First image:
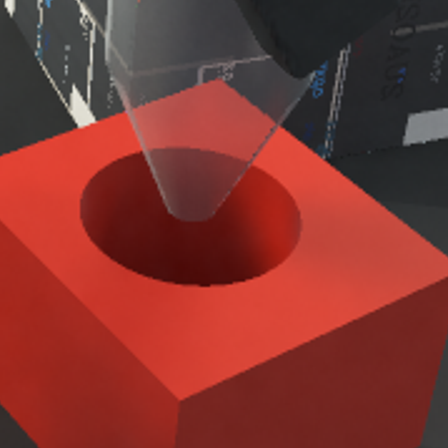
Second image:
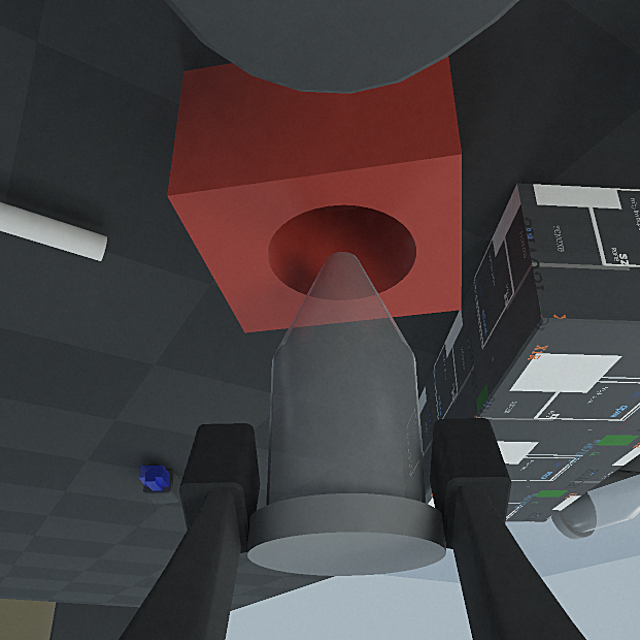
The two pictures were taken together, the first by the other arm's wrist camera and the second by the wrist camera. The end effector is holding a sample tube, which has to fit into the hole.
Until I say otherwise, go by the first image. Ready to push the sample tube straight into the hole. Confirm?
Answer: Yes. It's lined up and straight, so slide it straight in.
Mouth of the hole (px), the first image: [190, 213]
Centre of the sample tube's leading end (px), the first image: [191, 206]
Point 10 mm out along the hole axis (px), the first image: [197, 154]
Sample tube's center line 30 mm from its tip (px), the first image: [213, 18]
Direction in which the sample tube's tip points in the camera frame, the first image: [-0.04, 0.80, 0.60]
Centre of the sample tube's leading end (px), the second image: [341, 262]
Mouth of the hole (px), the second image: [342, 257]
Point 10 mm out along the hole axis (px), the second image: [342, 298]
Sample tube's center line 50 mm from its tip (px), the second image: [345, 499]
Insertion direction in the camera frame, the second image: [-0.01, -0.90, 0.44]
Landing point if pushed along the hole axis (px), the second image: [341, 257]
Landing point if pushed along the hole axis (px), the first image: [190, 213]
